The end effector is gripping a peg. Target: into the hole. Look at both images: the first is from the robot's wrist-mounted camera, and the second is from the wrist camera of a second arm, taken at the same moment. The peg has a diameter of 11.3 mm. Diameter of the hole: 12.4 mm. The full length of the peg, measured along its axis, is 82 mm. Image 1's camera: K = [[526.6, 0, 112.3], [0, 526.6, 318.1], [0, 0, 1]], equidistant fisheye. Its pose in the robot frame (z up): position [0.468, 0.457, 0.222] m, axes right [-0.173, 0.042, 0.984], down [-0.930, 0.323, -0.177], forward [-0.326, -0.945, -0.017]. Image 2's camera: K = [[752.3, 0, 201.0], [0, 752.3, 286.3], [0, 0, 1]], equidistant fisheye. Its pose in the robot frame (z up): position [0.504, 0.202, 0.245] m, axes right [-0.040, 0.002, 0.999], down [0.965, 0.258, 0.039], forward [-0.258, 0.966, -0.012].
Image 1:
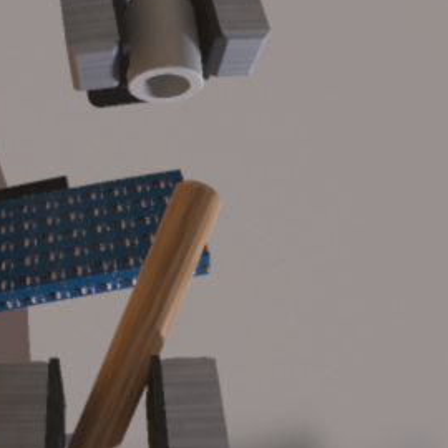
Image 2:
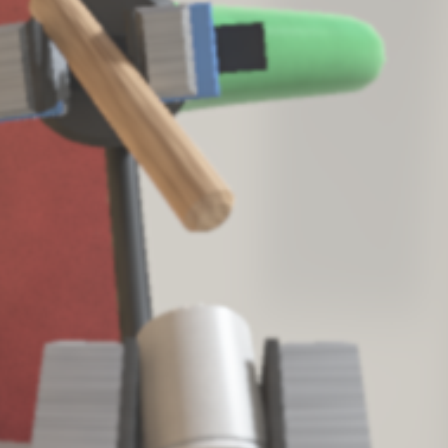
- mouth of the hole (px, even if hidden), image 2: (192, 337)
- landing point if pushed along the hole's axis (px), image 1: (192, 86)
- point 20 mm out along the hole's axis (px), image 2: (182, 247)
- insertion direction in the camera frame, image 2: [0.10, 0.78, -0.62]
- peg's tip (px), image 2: (214, 217)
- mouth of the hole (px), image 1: (165, 86)
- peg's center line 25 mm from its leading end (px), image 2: (151, 134)

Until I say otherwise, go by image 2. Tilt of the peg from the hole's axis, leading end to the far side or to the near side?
far side

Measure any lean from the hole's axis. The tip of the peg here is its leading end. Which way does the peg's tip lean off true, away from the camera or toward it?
Away
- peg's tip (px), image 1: (201, 187)

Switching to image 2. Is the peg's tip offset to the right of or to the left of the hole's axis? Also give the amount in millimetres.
6.7 mm right
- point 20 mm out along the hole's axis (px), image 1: (171, 159)

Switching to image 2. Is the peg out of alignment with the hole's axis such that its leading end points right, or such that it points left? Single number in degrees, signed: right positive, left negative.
23.7

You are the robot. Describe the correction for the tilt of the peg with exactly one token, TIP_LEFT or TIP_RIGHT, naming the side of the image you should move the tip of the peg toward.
TIP_LEFT
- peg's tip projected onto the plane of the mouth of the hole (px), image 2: (232, 335)
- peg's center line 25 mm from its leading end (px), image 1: (161, 286)
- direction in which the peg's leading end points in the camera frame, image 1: [0.38, -0.92, -0.05]
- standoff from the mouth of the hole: 27.1 mm
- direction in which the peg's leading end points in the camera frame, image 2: [0.51, 0.74, -0.45]

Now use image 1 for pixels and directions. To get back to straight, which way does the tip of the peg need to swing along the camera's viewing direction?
Away from the camera

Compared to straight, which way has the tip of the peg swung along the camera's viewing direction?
Toward the camera
